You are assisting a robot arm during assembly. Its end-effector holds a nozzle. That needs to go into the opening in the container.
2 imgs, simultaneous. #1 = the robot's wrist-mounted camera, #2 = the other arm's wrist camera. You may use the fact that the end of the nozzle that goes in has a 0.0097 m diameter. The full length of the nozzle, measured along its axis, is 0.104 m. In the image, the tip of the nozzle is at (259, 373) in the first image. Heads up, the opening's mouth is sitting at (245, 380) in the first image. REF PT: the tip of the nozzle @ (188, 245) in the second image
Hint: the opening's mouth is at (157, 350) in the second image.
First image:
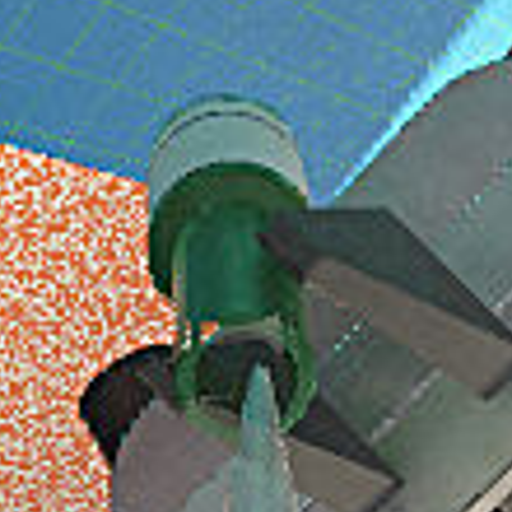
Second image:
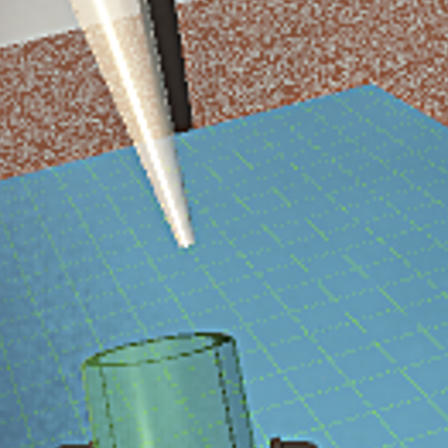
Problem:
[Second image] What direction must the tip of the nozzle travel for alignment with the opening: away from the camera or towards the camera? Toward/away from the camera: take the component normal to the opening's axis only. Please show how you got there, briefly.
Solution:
The second image: leading end at (188, 245), opening at (157, 350)
The first image: leading end at (259, 373), opening at (245, 380)
Let g be the gap along the axis, d the offset away from the second image's camera, and s the offset to the right in the second image
s ≈ 5.5 mm
In the second image it looks 11.4 mm out along the axis: 0.99 g - 0.15 d = 11.4
In the first image it looks -0.7 mm out along the axis: 0.46 g - 0.72 d - 0.52 s = -0.7
Solving: g = 12.2 mm, d = 4.8 mm
Answer: towards

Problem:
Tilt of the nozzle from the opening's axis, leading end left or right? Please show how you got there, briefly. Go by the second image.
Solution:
Leading end at (188, 245)
30 mm back along its center line: (112, 8)
If it were straight, that would be at (144, 8)
The difference has a component of 32.1 px left
At about 8.4 px/mm, that's 32.1 / 8.4 = 3.8 mm
Its tail end leans asin(3.8 / 30) = 7° that way, so its leading end points right
Answer: right
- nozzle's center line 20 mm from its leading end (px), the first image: (261, 488)
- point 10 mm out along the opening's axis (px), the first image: (249, 420)
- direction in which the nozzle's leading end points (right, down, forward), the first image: [0.02, -0.69, 0.72]
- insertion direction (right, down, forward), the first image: [-0.02, -0.58, 0.81]
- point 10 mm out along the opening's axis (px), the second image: (142, 263)
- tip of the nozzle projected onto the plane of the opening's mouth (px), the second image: (207, 348)
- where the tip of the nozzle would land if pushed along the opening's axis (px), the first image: (254, 325)

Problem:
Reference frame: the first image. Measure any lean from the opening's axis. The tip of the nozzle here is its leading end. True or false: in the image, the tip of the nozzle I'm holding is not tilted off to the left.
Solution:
True

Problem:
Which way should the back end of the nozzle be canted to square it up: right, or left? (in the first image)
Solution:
It should be canted right.

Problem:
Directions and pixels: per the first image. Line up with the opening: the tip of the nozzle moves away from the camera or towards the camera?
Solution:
away

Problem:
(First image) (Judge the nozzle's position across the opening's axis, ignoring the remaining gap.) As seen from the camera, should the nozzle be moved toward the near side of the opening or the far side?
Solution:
far
